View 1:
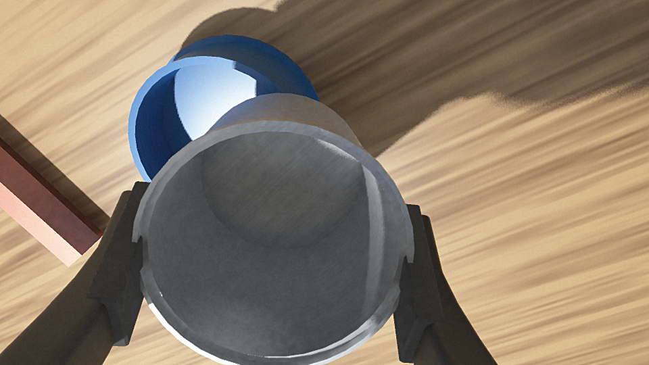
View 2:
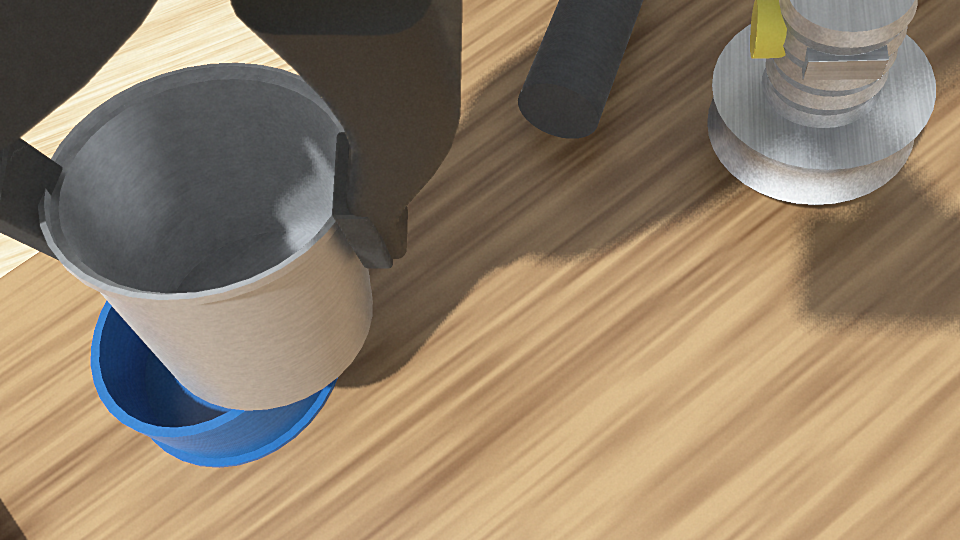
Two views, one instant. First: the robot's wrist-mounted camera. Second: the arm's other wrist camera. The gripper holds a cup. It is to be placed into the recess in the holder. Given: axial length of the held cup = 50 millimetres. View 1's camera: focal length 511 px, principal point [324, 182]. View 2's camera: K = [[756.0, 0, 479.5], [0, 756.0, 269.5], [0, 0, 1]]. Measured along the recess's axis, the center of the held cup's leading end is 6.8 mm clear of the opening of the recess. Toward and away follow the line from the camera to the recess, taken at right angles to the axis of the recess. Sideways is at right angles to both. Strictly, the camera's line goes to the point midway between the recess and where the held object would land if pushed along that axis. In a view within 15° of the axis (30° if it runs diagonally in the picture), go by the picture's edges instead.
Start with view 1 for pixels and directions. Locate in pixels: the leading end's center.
[282, 176]
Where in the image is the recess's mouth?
[216, 149]
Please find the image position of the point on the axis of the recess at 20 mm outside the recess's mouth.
[191, 177]
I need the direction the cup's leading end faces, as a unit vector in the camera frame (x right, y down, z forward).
[-0.05, -0.34, 0.94]
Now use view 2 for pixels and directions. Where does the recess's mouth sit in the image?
[196, 323]
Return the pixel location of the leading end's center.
[268, 313]
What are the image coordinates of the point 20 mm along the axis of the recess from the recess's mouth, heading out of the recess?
[150, 289]
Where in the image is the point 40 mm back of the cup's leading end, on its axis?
[218, 203]
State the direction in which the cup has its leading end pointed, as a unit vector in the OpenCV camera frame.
[0.00, 0.57, 0.82]
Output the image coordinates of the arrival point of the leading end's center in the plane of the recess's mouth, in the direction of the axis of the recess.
[280, 324]
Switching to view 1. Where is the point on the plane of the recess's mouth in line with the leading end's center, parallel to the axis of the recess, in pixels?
[287, 166]
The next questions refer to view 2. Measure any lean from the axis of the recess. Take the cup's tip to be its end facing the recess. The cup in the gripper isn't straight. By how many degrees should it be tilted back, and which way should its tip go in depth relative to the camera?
3°, tip toward the camera
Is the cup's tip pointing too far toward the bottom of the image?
Yes
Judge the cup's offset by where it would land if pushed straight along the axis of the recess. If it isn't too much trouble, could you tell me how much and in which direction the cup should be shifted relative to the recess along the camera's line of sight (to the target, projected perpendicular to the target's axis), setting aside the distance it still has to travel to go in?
18.5 mm away from the camera
